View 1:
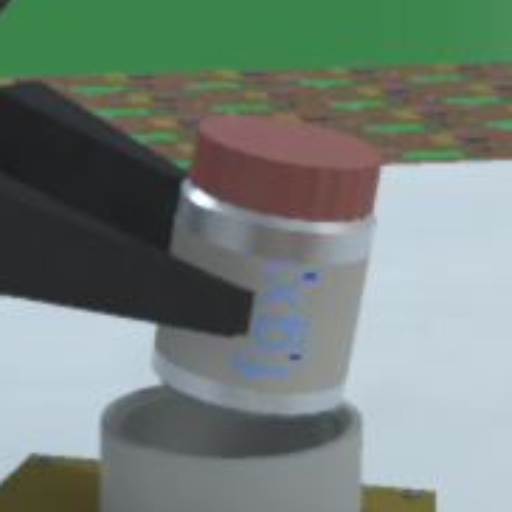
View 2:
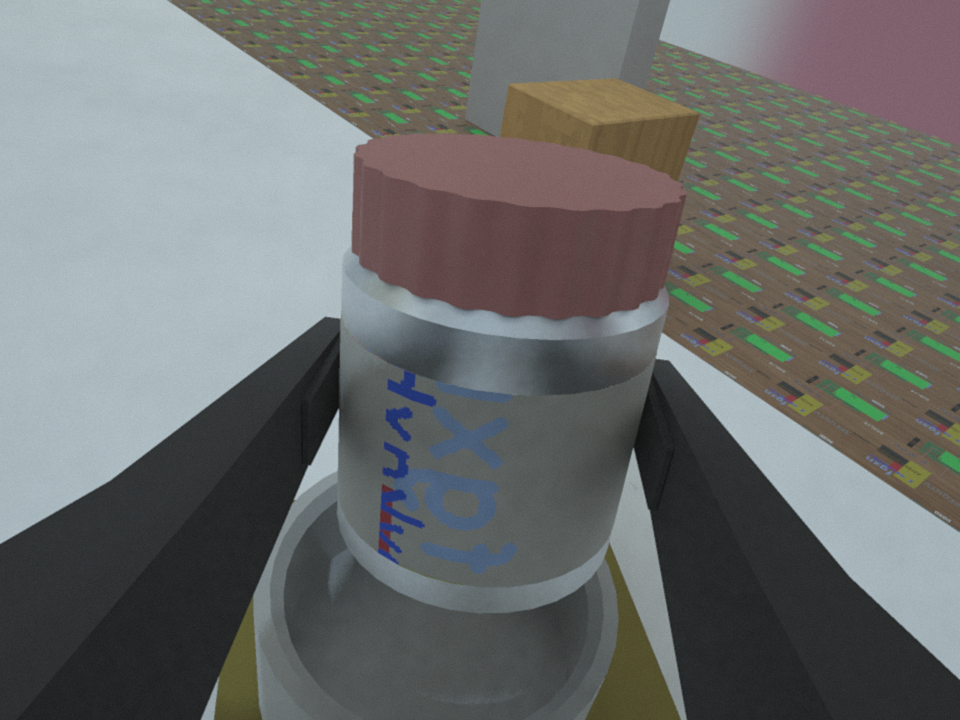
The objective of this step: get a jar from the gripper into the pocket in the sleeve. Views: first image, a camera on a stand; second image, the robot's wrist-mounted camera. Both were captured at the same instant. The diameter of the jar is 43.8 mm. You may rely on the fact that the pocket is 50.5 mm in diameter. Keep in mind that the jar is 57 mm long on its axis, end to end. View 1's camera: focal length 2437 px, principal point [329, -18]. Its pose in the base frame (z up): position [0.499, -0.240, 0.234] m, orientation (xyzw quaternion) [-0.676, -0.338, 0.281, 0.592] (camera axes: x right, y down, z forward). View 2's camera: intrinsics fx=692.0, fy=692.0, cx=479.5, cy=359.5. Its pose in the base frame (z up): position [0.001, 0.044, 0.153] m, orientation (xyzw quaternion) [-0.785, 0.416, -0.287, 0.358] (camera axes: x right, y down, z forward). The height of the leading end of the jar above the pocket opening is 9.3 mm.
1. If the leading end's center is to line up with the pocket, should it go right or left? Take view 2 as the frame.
Left

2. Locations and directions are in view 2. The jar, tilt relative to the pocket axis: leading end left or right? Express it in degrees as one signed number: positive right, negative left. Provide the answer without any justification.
4

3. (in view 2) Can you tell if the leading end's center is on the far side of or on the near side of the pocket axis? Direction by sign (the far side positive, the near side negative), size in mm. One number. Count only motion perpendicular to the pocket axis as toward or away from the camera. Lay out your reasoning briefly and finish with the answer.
View 2: leading end at [473, 517], pocket at [441, 576]
View 1: leading end at [245, 385], pocket at [231, 417]
Let g be the gap along the axis, d the offset away from view 2's camera, and s the offset to the right in view 2
s ≈ 3.1 mm
In view 2 it looks 9.9 mm out along the axis: 0.6 g + 0.8 d - 0.02 s = 9.9
In view 1 it looks 7.0 mm out along the axis: 0.95 g - 0.17 d - 0.27 s = 7.0
Solving: g = 9.2 mm, d = 5.5 mm
So: 5.5

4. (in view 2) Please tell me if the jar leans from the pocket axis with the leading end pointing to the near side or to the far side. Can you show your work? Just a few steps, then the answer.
Leading end at [473, 517]
50 mm back along its center line: [513, 219]
If it were straight, that would be at [533, 243]
The difference has a component of 24.4 px to the far side
At about 3.31 px/mm, that's 24.4 / 3.31 = 7.4 mm
Its tail end leans asin(7.4 / 50) = 9° that way, so its leading end points to the near side
So: Near side
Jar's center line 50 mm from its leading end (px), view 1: [285, 171]
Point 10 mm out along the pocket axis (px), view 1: [232, 375]
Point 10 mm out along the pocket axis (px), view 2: [449, 536]
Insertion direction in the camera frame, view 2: [-0.15, 0.80, 0.58]
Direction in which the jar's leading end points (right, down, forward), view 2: [-0.11, 0.89, 0.45]
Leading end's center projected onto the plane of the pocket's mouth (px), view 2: [465, 553]
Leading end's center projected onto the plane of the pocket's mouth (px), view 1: [244, 425]

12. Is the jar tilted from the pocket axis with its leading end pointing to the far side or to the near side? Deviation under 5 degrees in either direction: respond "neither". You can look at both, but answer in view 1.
neither
